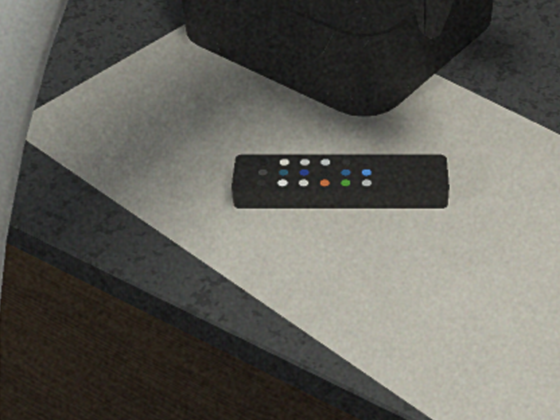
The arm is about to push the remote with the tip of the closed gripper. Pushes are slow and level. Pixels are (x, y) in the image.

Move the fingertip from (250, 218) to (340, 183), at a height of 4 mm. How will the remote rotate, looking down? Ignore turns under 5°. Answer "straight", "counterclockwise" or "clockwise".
clockwise
